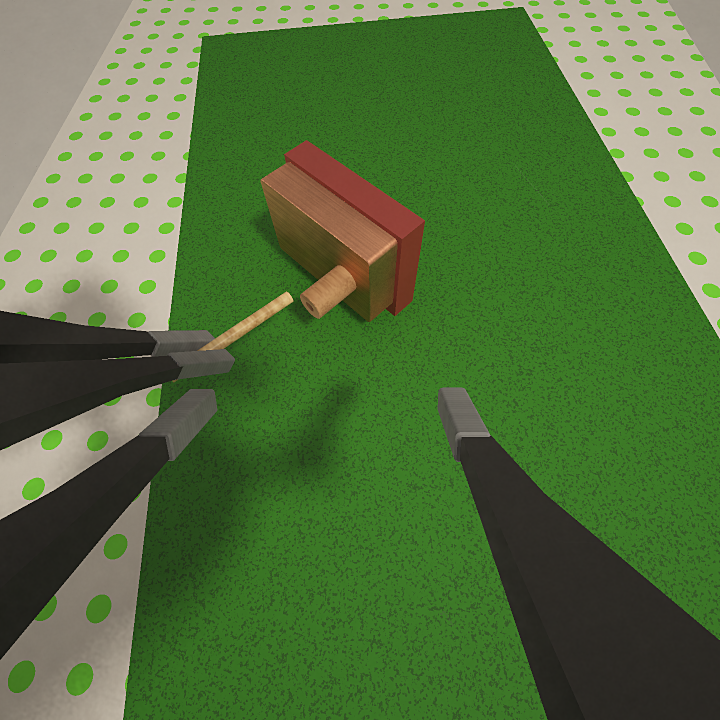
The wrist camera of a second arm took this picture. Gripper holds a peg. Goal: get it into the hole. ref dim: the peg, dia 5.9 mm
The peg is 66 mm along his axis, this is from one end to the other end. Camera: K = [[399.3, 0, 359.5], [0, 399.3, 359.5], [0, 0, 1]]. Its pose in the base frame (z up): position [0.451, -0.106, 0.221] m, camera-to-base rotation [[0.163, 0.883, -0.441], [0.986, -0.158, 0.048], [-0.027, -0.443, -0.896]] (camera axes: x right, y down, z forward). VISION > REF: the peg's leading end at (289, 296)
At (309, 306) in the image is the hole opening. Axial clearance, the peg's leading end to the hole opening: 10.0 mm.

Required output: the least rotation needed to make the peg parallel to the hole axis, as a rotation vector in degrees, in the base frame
[3, 2, 2]
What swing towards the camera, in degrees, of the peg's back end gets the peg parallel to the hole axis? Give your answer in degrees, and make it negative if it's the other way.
-2.4
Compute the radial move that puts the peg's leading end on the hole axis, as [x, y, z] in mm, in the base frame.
[-0.4, -0.3, -20.0]
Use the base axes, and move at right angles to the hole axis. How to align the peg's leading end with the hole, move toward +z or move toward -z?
-z
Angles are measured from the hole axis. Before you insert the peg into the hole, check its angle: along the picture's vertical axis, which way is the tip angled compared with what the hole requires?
Down
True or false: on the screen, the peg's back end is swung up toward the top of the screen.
True
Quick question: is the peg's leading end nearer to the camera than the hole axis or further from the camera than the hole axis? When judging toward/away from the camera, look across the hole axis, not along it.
nearer
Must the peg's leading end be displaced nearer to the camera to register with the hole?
no
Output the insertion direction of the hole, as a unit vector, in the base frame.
[-0.58, 0.82, 0.00]
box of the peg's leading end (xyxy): [285, 291, 293, 301]
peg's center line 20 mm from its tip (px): (256, 319)
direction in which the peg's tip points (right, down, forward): [0.73, -0.59, 0.34]
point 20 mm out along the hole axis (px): (281, 329)
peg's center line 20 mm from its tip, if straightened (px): (257, 321)
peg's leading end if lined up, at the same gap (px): (295, 318)
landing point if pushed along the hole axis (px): (304, 284)
